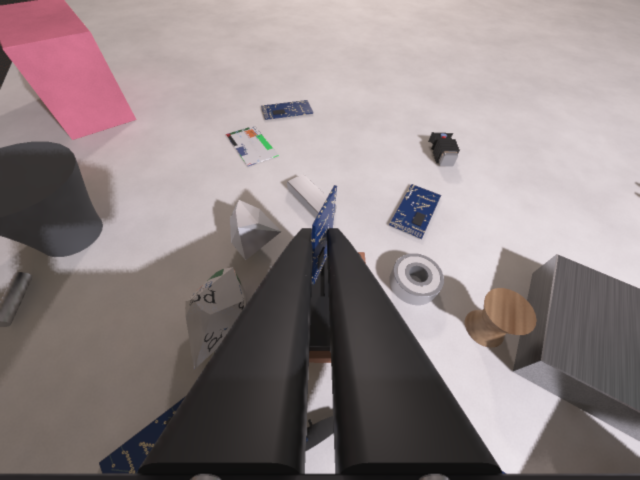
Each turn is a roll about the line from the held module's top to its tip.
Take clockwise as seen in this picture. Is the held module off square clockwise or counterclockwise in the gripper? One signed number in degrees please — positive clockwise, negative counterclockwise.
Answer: 22.3

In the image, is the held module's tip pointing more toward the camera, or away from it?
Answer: Away

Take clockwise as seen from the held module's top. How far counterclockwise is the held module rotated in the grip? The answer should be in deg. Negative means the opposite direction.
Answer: -22.3

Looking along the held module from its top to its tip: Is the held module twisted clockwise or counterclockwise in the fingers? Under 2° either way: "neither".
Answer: Clockwise

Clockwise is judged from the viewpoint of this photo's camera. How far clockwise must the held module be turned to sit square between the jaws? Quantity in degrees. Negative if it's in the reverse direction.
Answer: -22.3
